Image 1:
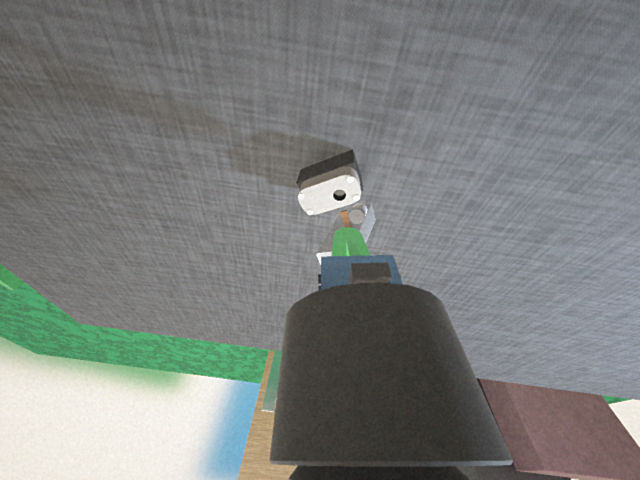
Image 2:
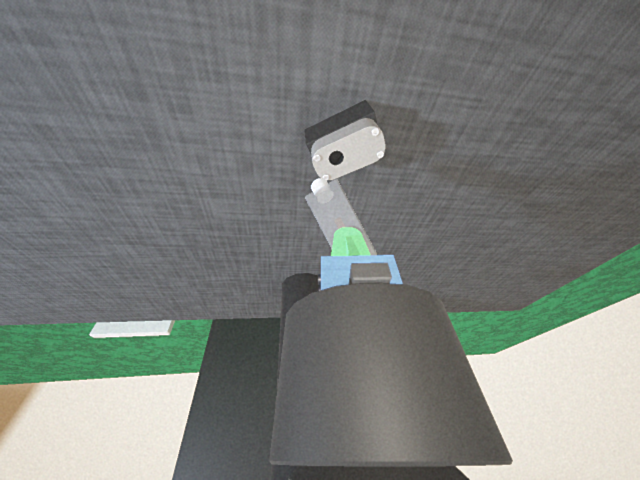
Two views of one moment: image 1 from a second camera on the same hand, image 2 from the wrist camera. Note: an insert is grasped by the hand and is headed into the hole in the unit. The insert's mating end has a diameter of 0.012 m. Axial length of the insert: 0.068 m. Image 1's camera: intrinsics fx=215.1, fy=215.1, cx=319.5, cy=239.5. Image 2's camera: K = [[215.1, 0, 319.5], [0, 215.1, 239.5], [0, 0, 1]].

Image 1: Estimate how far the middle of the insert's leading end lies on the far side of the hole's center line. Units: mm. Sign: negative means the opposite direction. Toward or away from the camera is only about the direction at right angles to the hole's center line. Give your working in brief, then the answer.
Image 1: tip at (359, 209), hole at (339, 195)
Image 2: tip at (319, 184), hole at (336, 158)
Let g be the gap along the axis, d the offset away from image 1's camera, and s the offset to the right in image 1
s ≈ 16.6 mm
In image 1 it looks 10.9 mm out along the axis: 0.5 g + 0.86 d - 0.07 s = 10.9
In image 2 it looks 13.2 mm out along the axis: 0.47 g - 0.87 d - 0.17 s = 13.2
Solving: g = 28.9 mm, d = -2.8 mm
=> -2.8
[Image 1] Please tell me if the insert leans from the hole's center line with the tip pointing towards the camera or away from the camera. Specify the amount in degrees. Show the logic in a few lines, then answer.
Tip at (359, 209)
20 mm back along its center line: (354, 221)
If it were straight, that would be at (361, 225)
The difference has a component of 3.8 px towards the camera
At about 1.1 px/mm, that's 3.8 / 1.1 = 3.5 mm
Its rear end leans asin(3.5 / 20) = 10° that way, so its tip points away from the camera
=> Away, 10°
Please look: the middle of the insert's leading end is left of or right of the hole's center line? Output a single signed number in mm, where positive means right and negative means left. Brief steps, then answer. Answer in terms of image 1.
Tip at (359, 209), hole at (339, 195)
Gap along the axis ≈ 29.0 mm
Pushed straight in, it lands at (358, 191)
Its miss has a component of 18.6 px right
Scale that way ≈ 1.12 px/mm
Offset = 18.6 / 1.12 = 16.6 mm
=> 16.6
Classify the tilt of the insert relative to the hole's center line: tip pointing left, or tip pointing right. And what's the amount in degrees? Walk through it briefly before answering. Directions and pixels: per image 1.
Tip at (359, 209)
20 mm back along its center line: (354, 221)
If it were straight, that would be at (361, 225)
The difference has a component of 6.9 px left
At about 1.41 px/mm, that's 6.9 / 1.41 = 4.9 mm
Its rear end leans asin(4.9 / 20) = 14° that way, so its tip points right
=> Right, 14°
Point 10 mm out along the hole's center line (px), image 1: (339, 201)
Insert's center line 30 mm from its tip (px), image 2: (334, 214)
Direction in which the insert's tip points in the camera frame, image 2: [-0.34, -0.78, 0.53]
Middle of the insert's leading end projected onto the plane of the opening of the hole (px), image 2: (316, 164)
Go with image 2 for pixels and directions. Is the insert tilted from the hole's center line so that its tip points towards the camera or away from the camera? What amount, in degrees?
Towards, 12°
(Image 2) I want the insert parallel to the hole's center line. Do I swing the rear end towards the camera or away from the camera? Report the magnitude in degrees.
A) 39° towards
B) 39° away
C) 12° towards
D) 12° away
C
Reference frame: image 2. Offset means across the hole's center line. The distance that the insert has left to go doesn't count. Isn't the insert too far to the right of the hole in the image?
No
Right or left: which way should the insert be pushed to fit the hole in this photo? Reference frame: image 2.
It should be pushed to the right.
